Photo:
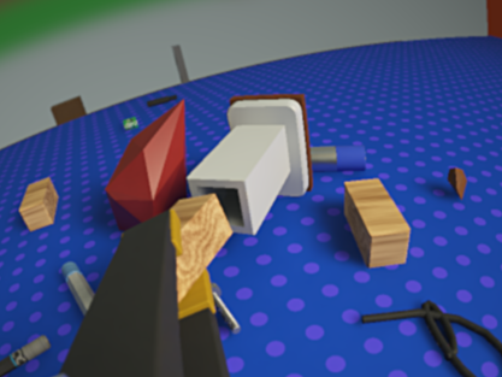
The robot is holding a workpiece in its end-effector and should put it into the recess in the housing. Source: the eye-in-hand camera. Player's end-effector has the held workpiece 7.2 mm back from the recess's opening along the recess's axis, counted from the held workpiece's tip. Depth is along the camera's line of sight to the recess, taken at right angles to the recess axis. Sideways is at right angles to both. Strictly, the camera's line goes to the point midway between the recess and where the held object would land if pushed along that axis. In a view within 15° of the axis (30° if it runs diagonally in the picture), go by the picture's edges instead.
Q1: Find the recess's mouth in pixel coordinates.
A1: (220, 206)
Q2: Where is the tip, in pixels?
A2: (206, 214)
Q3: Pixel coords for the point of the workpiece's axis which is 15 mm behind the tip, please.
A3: (191, 232)
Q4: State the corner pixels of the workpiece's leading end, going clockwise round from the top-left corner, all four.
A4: (183, 200), (214, 194), (230, 229), (199, 233)
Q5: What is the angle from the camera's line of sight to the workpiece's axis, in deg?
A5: 45
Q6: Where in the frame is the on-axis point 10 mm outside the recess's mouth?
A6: (212, 218)
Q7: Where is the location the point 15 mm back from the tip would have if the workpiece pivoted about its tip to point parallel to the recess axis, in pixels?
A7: (192, 233)
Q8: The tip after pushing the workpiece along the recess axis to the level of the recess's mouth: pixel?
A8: (212, 206)
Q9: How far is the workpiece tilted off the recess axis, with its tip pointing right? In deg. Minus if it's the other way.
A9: 3
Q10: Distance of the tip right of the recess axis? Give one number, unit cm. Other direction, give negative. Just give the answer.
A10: -0.31
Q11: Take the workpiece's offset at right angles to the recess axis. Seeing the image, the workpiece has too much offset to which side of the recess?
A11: The left
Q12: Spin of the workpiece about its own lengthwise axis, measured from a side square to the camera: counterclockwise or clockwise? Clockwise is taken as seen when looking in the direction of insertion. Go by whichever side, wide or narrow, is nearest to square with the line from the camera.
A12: Clockwise
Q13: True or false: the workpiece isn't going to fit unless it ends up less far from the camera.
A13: True
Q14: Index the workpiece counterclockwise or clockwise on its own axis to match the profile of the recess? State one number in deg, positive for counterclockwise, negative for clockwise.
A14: -15
